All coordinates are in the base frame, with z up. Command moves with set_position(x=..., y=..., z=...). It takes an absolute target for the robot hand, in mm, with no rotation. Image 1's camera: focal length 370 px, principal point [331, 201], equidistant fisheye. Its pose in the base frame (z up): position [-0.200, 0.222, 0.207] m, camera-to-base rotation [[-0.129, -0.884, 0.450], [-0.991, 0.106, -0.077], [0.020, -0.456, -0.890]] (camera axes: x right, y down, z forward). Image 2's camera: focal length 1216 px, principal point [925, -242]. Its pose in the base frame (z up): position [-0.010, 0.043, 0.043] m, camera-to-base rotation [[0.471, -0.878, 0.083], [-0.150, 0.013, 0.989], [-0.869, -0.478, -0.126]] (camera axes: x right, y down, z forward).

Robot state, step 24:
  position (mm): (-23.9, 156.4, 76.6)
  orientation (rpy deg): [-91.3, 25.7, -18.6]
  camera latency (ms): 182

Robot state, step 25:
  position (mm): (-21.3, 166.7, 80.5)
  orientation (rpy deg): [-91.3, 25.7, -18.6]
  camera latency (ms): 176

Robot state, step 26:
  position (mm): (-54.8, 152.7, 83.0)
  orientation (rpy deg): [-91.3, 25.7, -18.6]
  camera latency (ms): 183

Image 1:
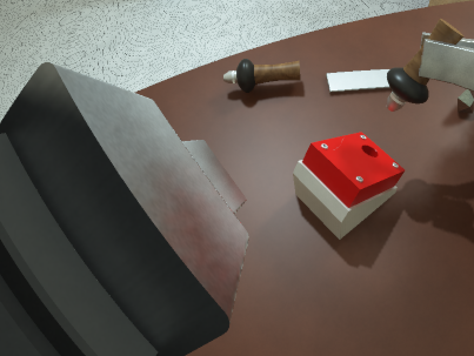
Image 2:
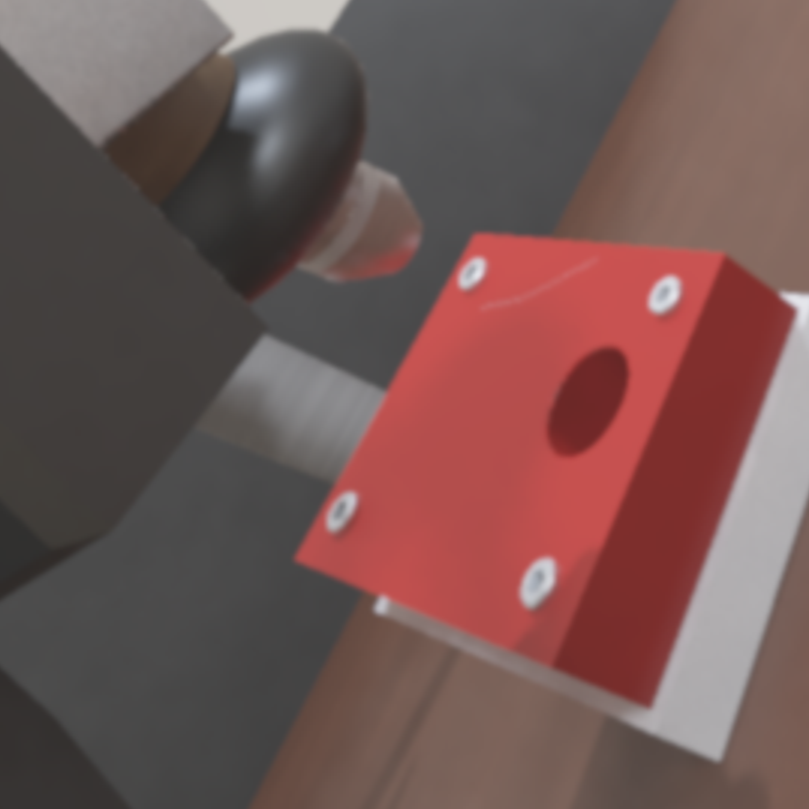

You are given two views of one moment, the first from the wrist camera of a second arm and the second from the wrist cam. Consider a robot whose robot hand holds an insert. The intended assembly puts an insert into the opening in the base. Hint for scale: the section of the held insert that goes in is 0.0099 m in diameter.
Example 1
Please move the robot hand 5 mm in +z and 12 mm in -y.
set_position(x=-54.8, y=140.7, z=88.0)

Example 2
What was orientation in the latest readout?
[-91.3, 25.7, -18.6]
